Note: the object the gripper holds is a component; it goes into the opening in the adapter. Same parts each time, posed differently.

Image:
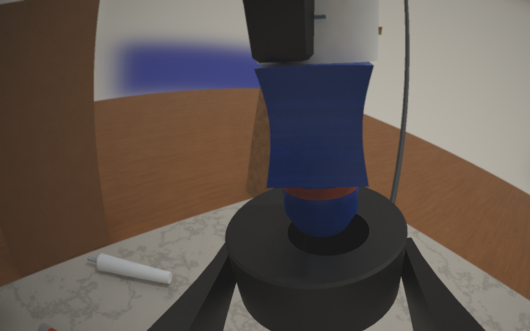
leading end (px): (321, 220)
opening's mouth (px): (328, 229)

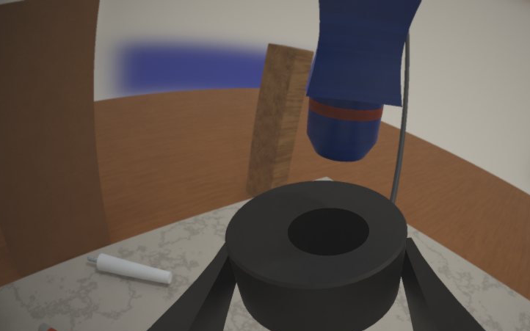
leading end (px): (339, 150)
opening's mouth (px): (328, 229)

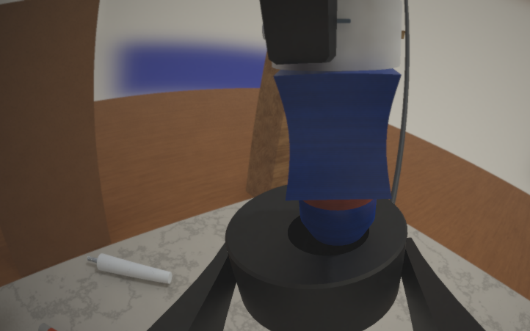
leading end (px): (337, 228)
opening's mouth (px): (328, 229)

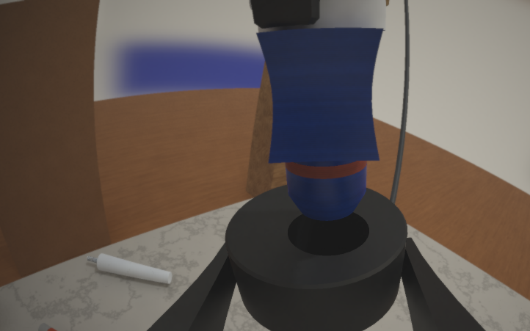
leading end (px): (327, 204)
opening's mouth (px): (328, 229)

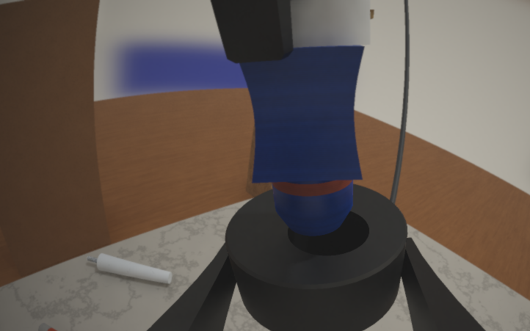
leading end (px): (314, 219)
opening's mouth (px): (328, 229)

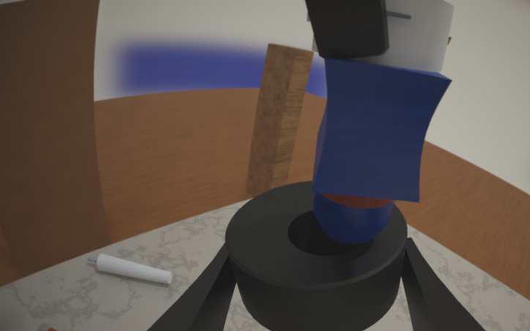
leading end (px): (348, 226)
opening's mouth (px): (328, 229)

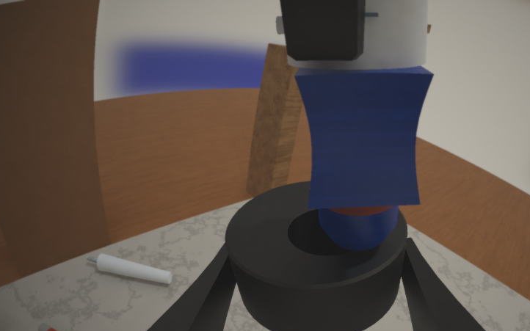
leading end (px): (358, 231)
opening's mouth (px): (328, 229)

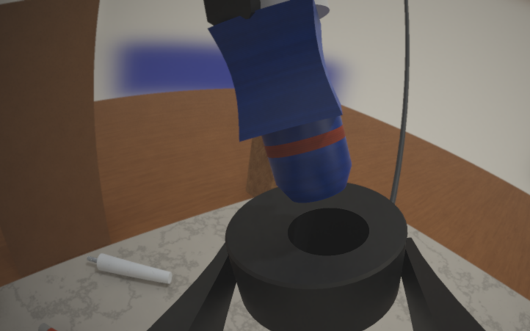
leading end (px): (318, 190)
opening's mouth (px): (328, 229)
